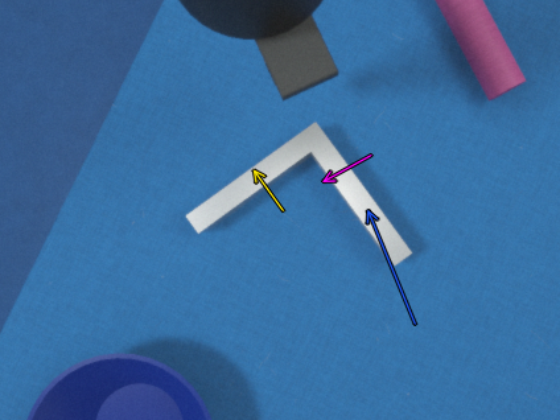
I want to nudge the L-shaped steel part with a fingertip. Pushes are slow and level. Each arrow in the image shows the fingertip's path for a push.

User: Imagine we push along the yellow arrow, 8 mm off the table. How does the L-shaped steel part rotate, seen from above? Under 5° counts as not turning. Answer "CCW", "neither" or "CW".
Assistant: CW
